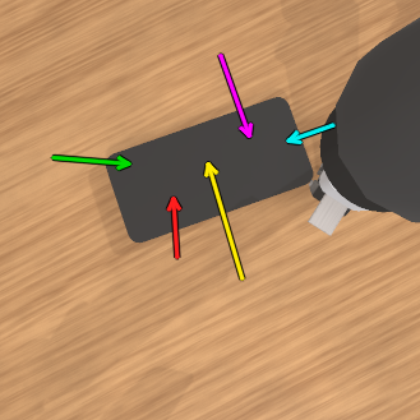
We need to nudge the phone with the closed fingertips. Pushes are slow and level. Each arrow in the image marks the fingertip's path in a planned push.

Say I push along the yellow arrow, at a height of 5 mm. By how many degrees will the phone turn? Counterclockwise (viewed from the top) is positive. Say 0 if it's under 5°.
0
